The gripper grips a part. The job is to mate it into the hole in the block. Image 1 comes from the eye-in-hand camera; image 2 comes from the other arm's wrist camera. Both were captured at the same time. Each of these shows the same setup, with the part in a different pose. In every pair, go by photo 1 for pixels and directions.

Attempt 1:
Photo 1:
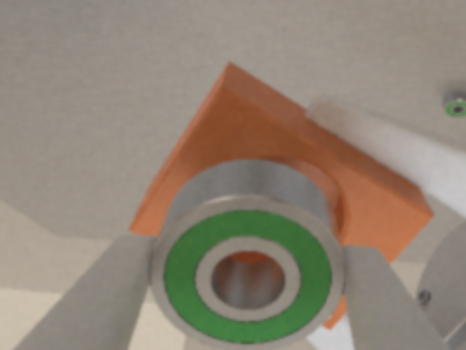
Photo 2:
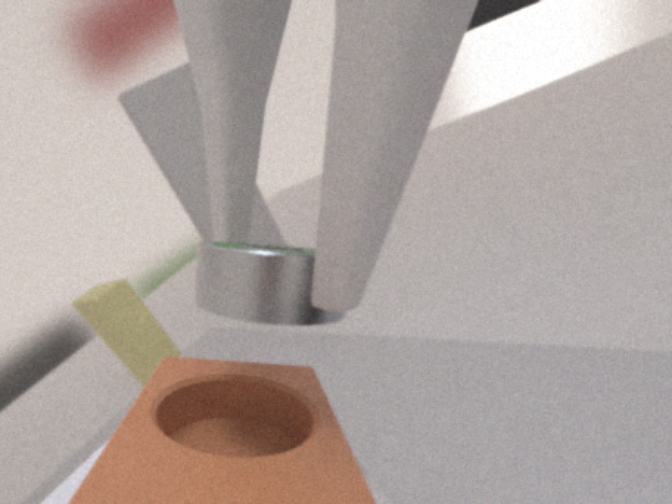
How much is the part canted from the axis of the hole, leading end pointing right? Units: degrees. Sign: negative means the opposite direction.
0

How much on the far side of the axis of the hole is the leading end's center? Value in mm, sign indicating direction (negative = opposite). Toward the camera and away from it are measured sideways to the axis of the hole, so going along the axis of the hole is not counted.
-9.3

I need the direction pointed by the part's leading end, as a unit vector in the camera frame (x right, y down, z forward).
[-0.03, -0.38, 0.92]

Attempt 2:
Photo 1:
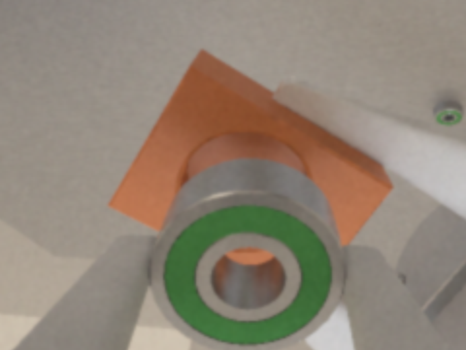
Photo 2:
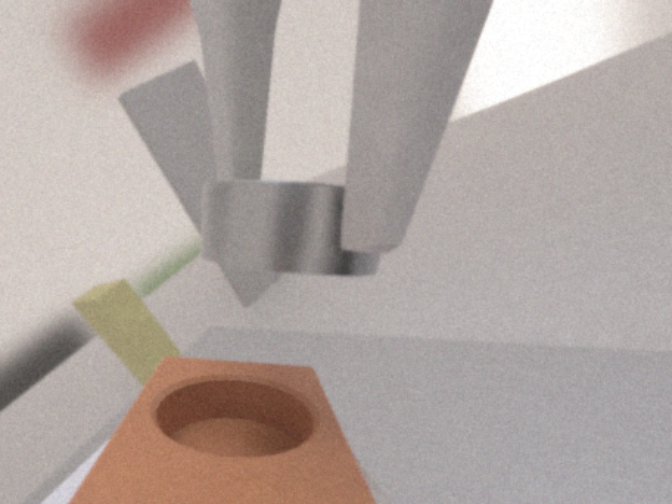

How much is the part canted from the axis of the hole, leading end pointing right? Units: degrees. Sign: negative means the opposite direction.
0

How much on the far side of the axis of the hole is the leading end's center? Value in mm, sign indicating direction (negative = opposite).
-6.9

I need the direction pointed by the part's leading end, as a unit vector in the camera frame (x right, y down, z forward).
[-0.04, -0.34, 0.94]

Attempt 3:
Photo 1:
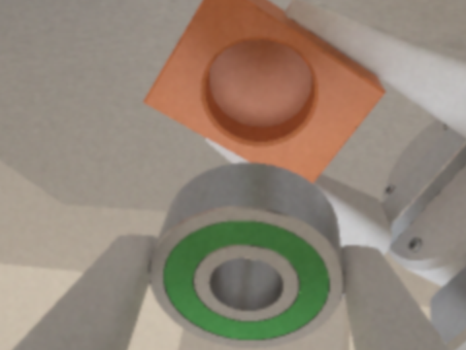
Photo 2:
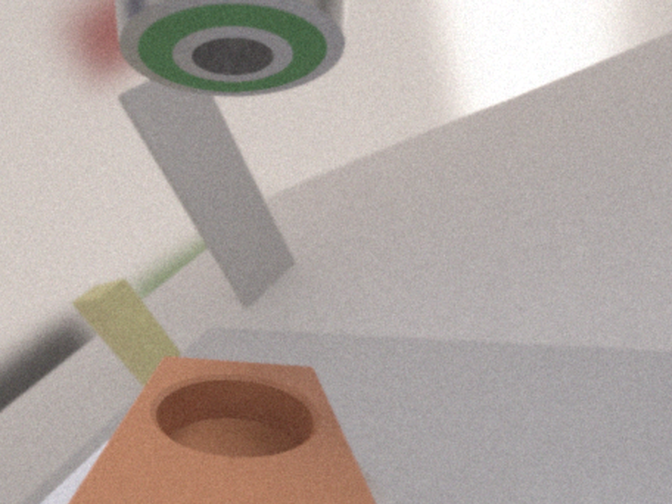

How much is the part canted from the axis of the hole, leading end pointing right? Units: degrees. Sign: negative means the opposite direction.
2

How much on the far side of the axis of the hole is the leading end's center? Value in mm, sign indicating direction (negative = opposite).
4.7

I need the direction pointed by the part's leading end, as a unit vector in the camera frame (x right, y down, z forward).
[0.02, -0.47, 0.88]

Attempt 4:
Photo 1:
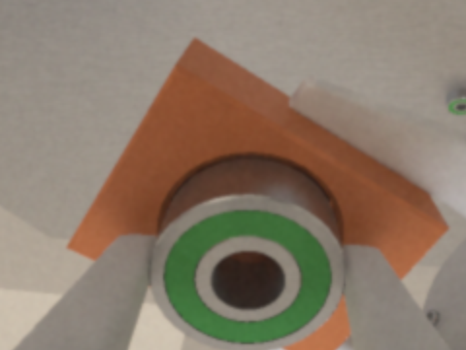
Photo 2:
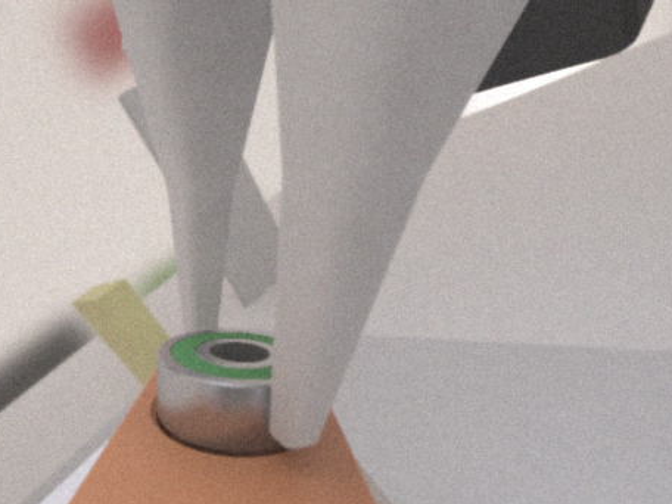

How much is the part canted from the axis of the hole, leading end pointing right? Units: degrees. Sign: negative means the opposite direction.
0

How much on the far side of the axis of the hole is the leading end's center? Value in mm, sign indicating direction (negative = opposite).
0.0

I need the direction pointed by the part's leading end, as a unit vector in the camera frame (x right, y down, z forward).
[-0.03, -0.38, 0.92]
